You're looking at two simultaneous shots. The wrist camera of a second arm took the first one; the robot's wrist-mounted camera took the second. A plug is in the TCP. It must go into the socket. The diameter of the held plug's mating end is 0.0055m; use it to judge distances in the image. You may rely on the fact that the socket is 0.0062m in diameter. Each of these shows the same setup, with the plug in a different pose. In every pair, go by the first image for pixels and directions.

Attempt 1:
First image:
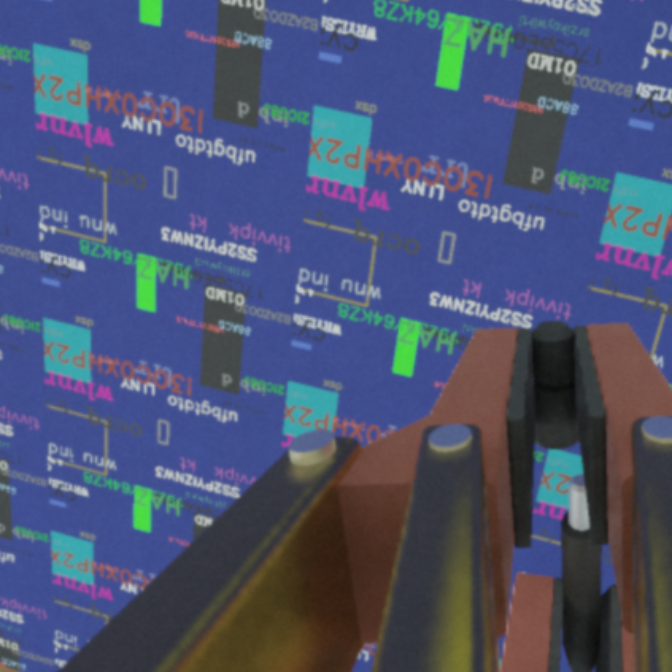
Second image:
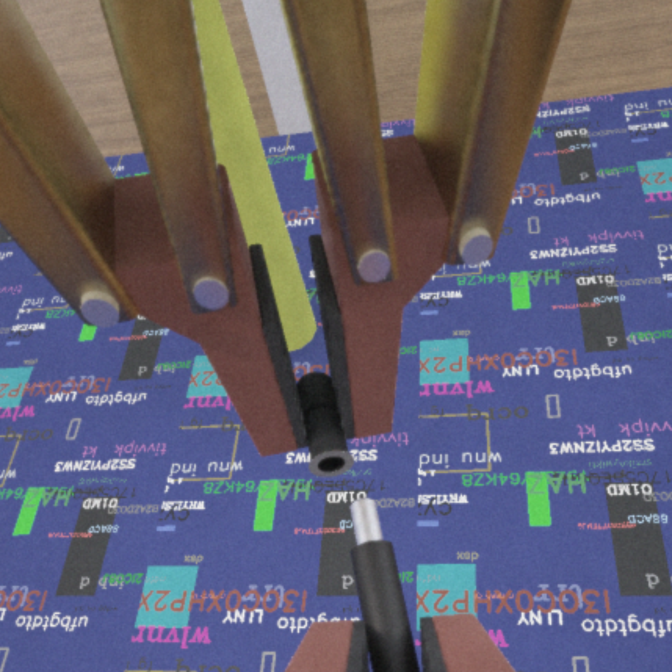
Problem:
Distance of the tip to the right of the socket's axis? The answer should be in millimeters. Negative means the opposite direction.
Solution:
+4.8
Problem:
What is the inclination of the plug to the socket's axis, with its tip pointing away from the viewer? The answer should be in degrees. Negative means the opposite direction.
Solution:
-1
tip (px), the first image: (581, 480)
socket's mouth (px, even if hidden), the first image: (556, 434)

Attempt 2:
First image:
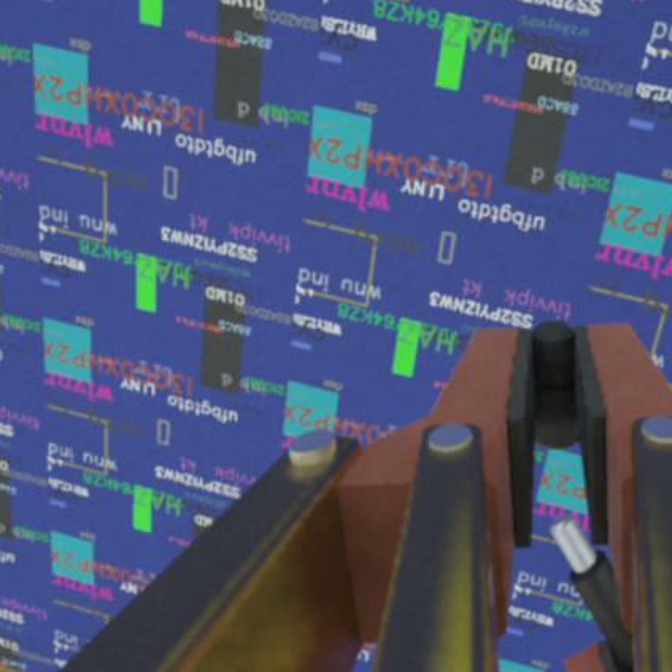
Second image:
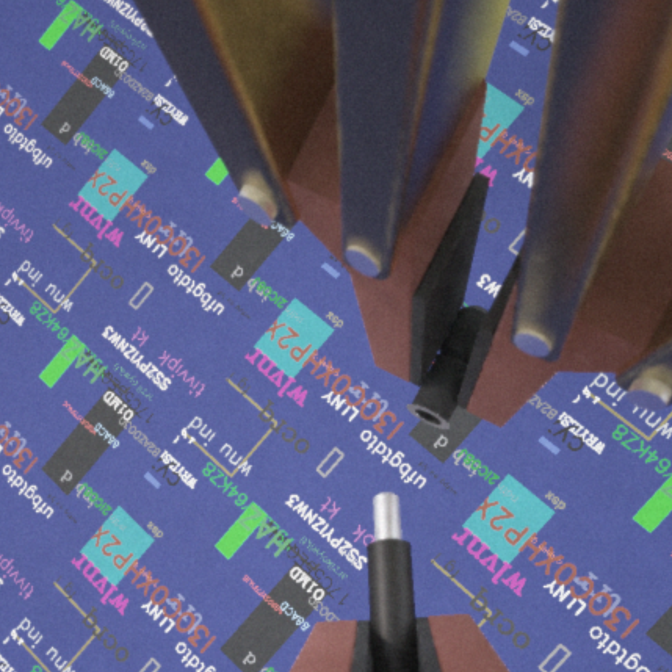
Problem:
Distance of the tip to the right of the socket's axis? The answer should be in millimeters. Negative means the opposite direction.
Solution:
-0.2
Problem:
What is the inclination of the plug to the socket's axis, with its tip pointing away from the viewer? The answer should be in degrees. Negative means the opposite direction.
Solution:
+18
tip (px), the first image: (559, 519)
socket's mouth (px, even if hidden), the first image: (556, 434)

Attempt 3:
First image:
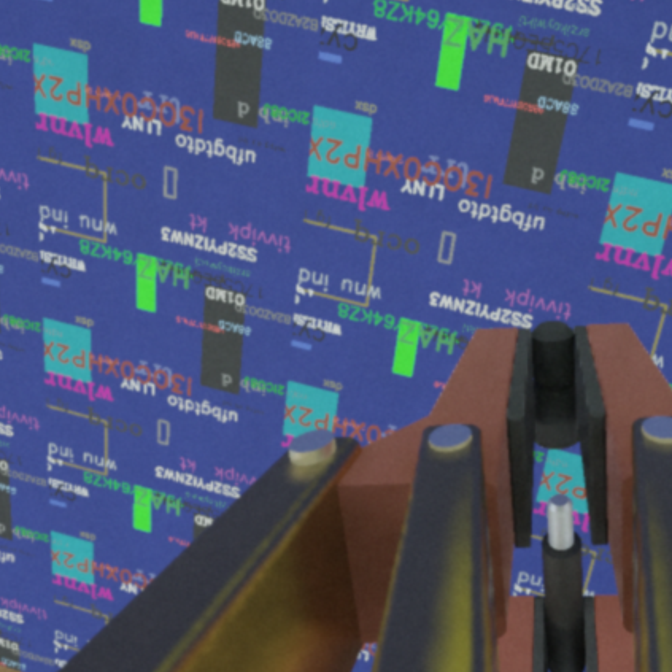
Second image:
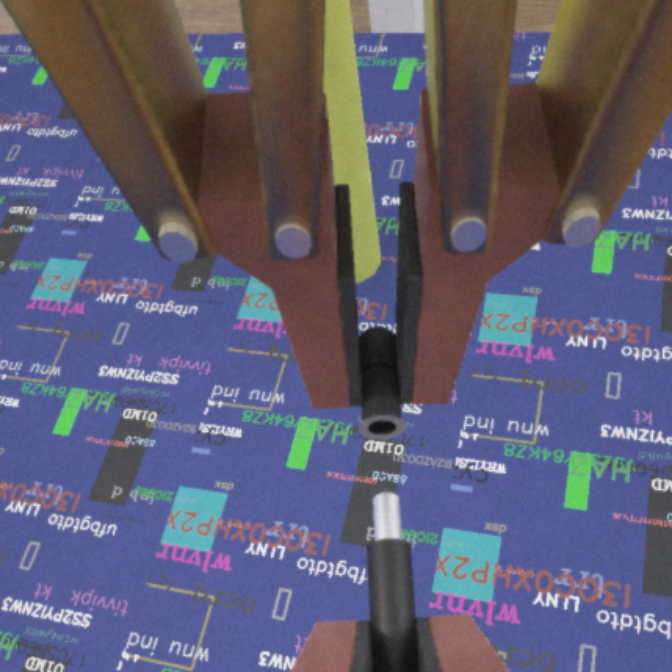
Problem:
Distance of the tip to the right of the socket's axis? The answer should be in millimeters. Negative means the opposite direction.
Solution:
0.0
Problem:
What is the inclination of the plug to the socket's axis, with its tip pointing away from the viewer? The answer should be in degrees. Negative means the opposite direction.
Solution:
0
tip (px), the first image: (559, 500)
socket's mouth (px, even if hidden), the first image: (556, 434)

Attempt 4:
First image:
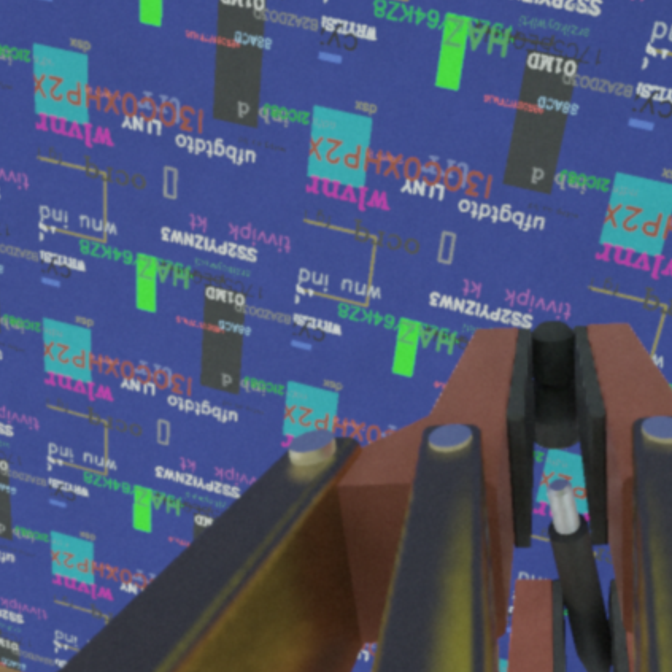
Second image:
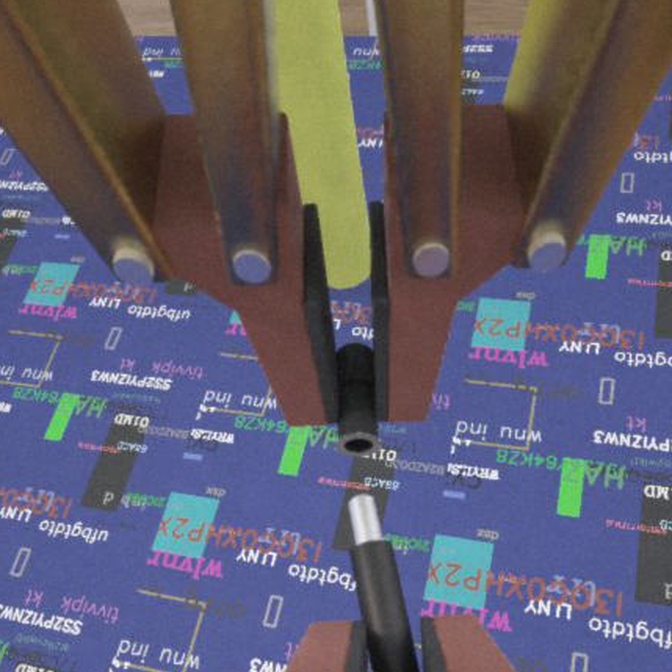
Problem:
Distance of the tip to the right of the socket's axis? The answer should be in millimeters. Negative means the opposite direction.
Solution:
-0.1
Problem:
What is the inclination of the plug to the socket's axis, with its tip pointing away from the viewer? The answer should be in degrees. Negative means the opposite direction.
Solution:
0
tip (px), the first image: (558, 484)
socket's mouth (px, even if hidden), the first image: (556, 434)
